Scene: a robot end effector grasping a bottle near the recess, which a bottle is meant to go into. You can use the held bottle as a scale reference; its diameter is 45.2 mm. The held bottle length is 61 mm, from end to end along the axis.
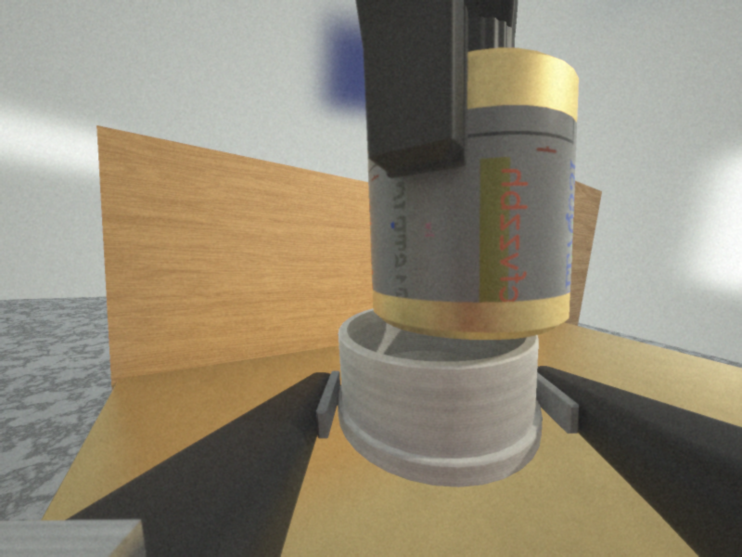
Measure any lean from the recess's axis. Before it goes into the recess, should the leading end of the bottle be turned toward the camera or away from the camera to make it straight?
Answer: away
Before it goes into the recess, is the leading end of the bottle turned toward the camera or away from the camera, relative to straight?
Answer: toward
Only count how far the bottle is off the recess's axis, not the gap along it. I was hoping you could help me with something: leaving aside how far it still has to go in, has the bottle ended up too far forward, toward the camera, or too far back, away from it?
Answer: forward
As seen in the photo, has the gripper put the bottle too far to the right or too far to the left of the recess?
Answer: It has put it too far to the right.
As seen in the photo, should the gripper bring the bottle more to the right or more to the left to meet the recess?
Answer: It should bring it more to the left.
